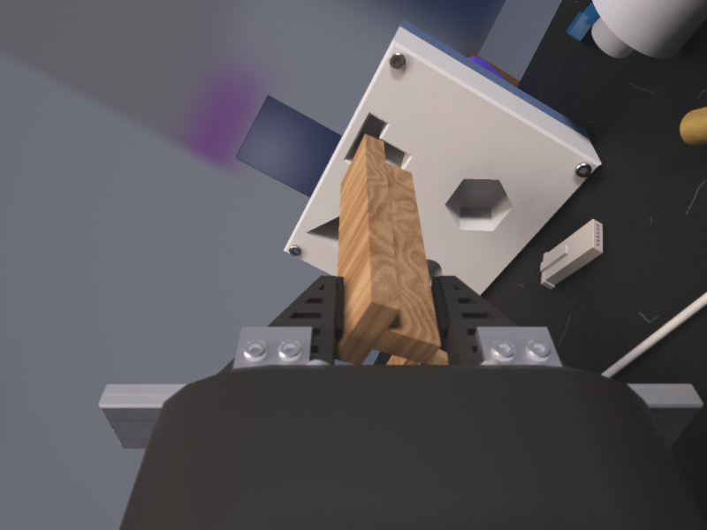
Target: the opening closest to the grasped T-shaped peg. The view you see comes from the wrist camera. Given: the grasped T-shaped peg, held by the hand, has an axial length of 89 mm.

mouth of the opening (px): [381, 151]
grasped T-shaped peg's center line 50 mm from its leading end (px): [386, 250]
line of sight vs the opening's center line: 24°
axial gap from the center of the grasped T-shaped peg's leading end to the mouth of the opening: 32 mm
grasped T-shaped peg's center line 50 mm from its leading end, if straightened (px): [359, 238]
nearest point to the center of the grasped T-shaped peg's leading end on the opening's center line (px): [371, 183]
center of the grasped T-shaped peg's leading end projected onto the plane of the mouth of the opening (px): [389, 139]
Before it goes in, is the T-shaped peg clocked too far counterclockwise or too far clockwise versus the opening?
counterclockwise
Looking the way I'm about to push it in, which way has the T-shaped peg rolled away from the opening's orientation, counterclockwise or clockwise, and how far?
Counterclockwise, 3°.
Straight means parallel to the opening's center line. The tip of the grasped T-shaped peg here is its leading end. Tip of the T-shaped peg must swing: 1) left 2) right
2
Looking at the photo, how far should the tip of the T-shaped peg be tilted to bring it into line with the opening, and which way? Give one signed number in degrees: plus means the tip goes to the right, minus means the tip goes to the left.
11°
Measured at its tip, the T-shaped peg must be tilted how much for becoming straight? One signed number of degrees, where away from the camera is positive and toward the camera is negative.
+2°
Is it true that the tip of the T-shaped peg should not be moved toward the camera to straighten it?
Yes
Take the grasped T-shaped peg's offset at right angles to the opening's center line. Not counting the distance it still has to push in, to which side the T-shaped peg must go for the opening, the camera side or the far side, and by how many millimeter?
To the far side, 6 mm.
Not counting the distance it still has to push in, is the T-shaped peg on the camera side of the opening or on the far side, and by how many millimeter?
On the camera side, 6 mm.
